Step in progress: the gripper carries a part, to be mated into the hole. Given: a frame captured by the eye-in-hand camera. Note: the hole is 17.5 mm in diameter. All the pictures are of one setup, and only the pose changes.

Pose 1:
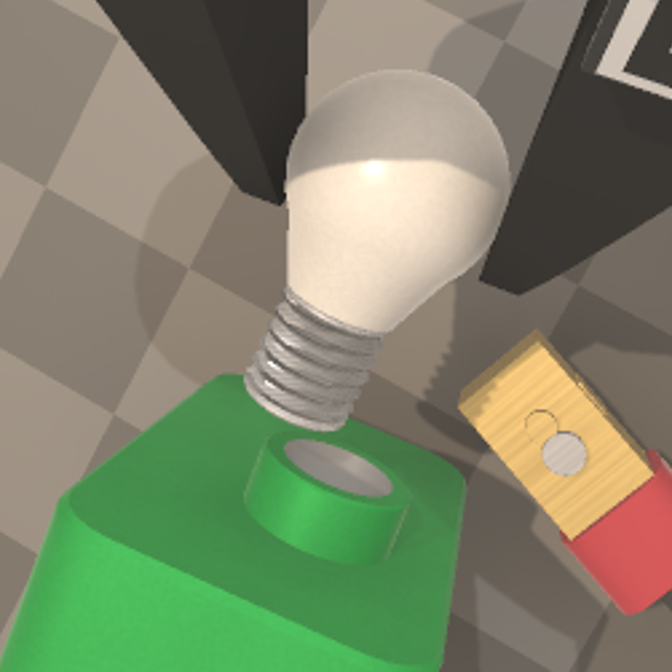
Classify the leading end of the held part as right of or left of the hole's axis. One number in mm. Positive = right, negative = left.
-9.7
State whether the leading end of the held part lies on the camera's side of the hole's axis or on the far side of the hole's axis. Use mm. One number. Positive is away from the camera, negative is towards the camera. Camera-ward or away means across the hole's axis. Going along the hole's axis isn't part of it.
-2.5

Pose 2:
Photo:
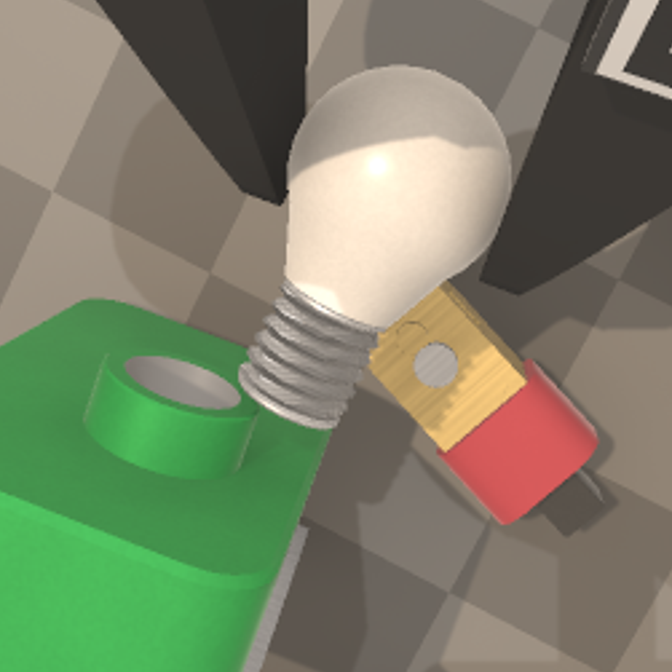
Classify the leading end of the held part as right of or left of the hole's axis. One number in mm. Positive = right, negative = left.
15.1
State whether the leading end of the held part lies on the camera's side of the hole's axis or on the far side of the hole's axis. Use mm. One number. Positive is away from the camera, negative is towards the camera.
1.4

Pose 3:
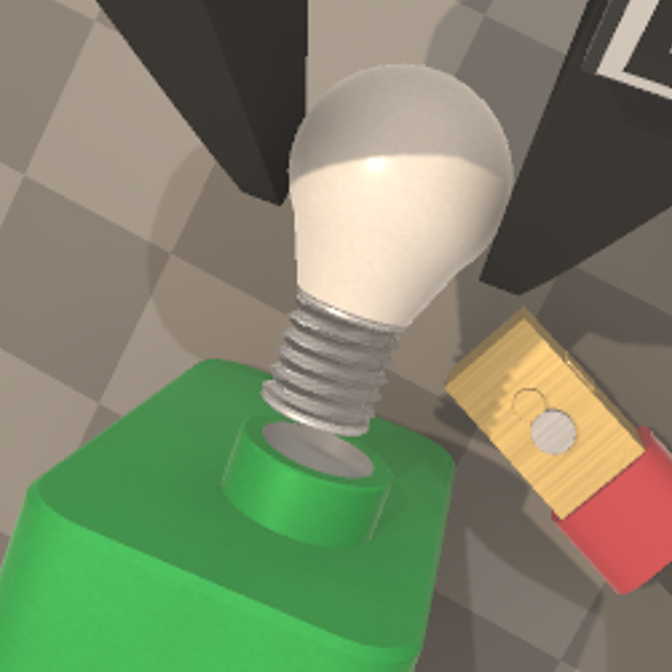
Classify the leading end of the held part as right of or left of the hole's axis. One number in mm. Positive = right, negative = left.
-2.4
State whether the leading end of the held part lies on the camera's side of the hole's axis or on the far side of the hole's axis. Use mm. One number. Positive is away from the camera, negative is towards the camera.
-2.9

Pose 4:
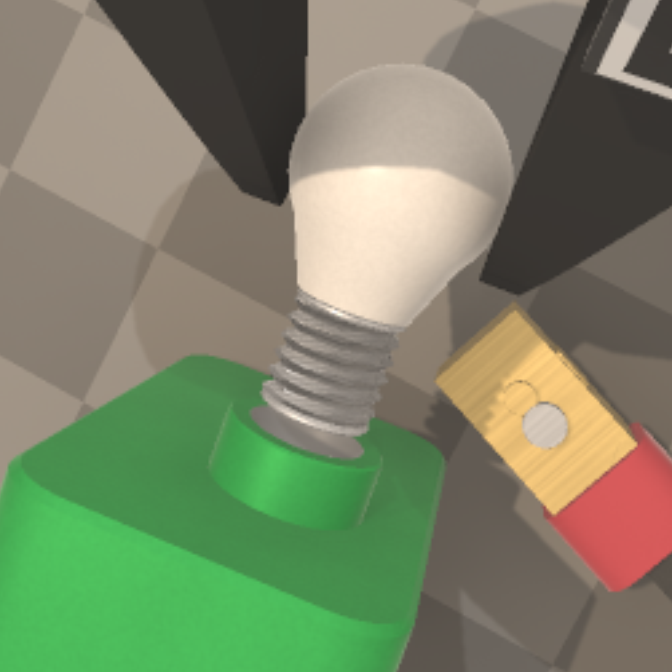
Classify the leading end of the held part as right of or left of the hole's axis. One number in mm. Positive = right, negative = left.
0.0
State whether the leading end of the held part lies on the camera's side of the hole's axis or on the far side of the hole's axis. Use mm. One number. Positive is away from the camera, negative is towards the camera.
0.0

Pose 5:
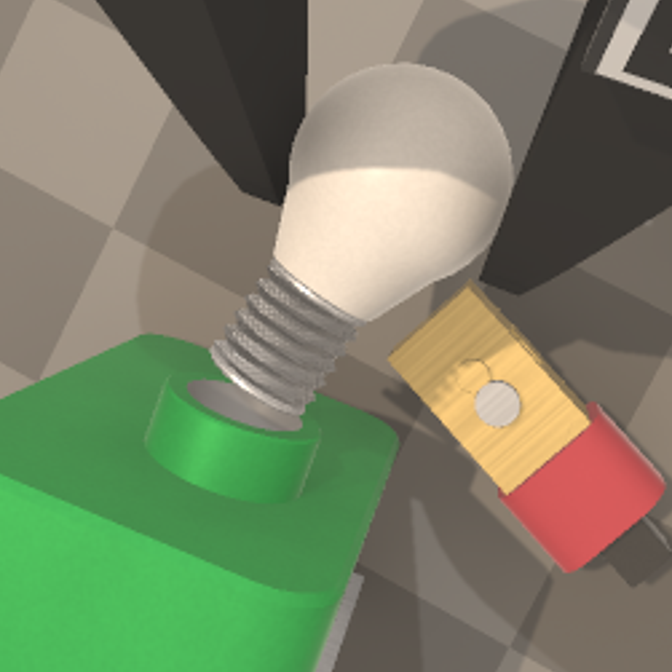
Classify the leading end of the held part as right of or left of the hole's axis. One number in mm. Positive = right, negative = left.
0.4
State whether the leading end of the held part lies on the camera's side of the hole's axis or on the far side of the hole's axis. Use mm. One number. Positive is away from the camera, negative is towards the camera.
2.1

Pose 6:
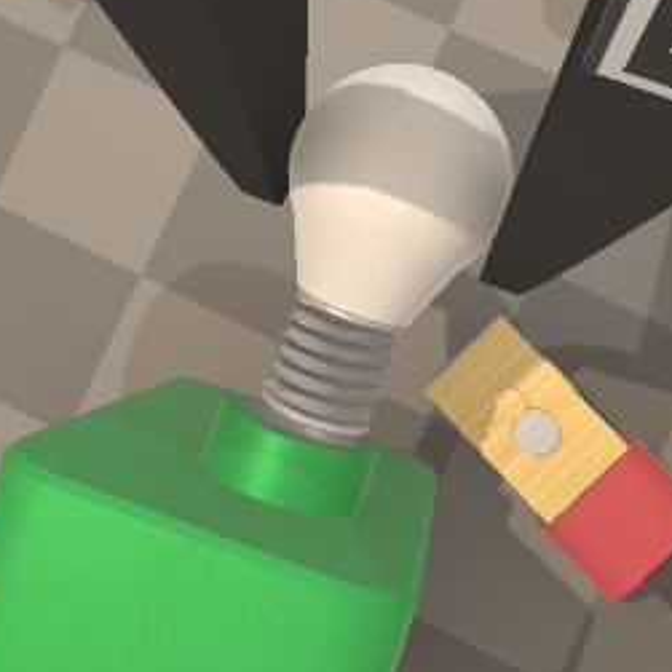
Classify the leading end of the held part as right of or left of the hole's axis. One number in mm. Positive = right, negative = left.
1.3
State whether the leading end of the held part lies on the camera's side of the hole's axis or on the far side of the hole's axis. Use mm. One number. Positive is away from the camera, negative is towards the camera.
1.1

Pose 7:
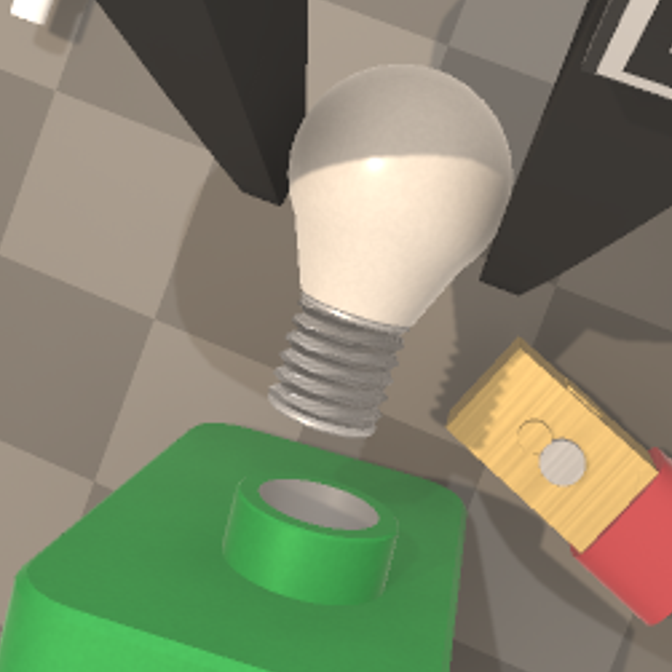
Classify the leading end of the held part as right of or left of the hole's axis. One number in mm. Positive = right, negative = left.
-2.8
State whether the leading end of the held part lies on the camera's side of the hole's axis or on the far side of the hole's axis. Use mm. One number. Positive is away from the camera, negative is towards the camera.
3.8

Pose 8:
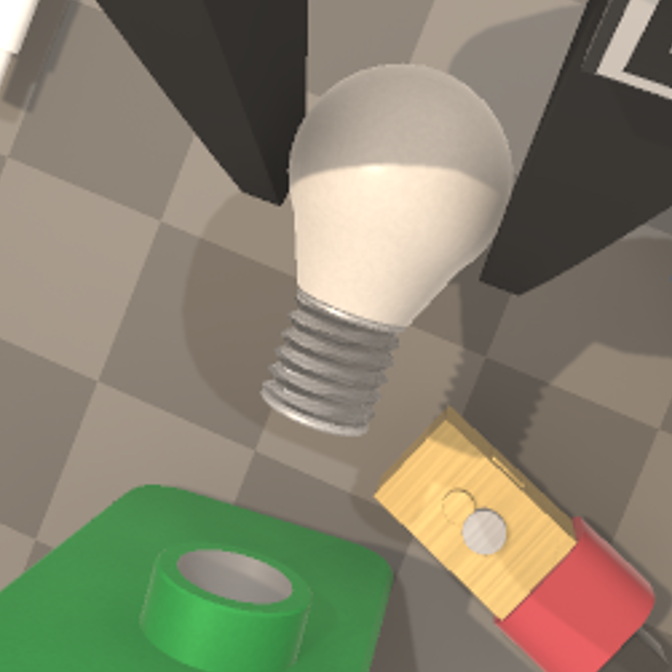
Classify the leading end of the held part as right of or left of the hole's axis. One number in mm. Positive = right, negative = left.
5.0
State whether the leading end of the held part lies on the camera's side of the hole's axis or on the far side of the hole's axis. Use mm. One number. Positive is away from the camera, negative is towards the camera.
-2.1
